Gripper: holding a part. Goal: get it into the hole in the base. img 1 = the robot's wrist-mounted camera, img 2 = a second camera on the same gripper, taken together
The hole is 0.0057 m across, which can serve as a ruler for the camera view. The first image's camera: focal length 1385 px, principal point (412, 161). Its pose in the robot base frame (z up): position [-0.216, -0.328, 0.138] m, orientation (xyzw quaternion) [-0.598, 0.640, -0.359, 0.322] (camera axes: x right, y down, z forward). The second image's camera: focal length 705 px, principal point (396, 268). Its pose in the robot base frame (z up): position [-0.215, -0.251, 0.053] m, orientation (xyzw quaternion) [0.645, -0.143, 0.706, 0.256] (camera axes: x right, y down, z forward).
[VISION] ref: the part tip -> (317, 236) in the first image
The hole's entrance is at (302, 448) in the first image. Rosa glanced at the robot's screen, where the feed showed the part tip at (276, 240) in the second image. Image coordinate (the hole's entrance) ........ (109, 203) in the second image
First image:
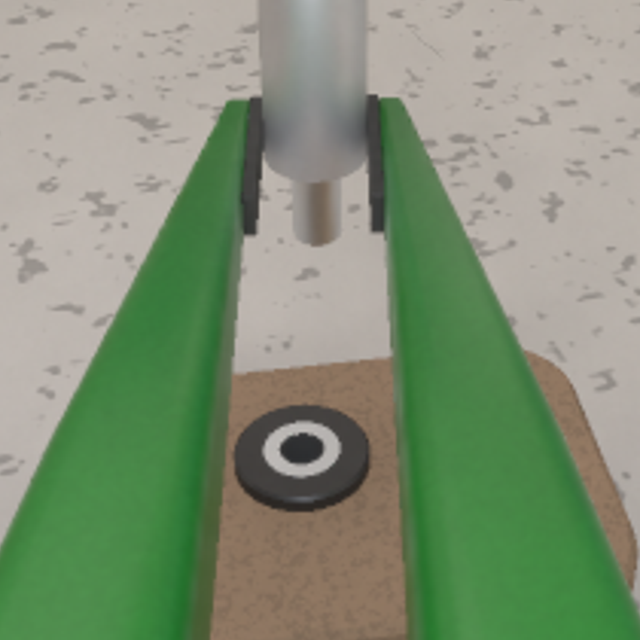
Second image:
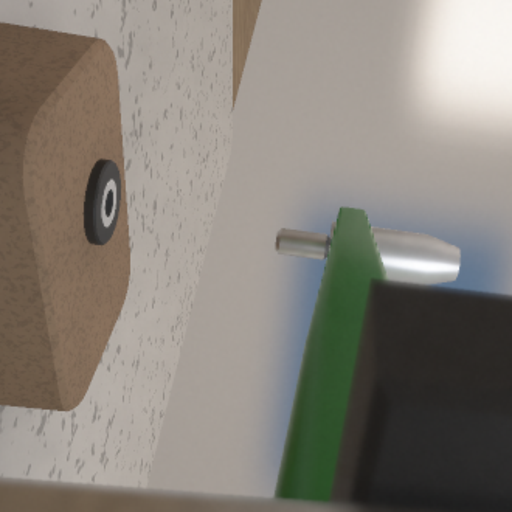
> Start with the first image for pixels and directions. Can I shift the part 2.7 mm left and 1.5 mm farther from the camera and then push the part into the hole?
Yes. It's already straight, so go ahead.
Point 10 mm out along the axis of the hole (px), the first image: (299, 389)
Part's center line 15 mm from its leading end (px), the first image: (314, 122)
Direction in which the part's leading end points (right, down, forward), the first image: [-0.02, 0.84, 0.54]
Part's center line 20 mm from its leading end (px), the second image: (371, 253)
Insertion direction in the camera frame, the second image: [-0.98, -0.13, -0.13]
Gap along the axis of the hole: 34.0 mm
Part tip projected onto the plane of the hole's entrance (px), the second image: (107, 218)
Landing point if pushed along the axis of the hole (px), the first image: (323, 456)
